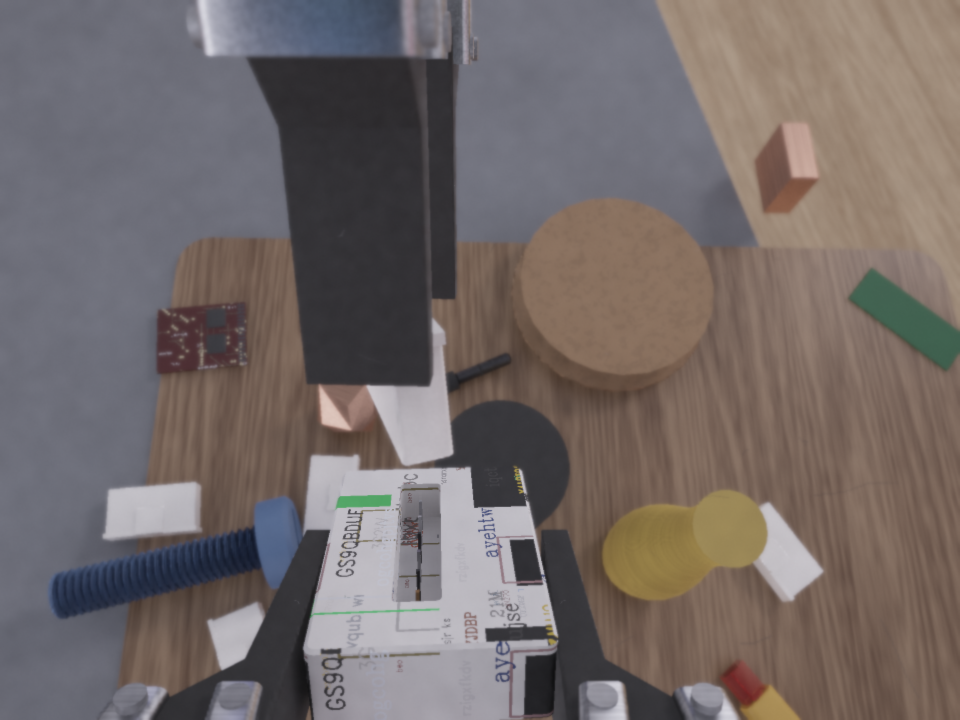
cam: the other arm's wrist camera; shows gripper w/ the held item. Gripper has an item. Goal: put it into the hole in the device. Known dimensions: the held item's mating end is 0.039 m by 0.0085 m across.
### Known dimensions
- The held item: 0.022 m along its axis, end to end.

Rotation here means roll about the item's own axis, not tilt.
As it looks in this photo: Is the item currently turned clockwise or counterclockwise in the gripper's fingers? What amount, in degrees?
counterclockwise, 21°

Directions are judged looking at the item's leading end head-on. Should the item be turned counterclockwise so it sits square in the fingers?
yes

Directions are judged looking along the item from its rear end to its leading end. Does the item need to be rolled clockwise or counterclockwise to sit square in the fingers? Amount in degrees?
clockwise, 21°

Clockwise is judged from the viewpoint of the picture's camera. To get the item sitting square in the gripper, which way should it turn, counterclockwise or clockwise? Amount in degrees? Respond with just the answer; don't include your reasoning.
clockwise, 21°
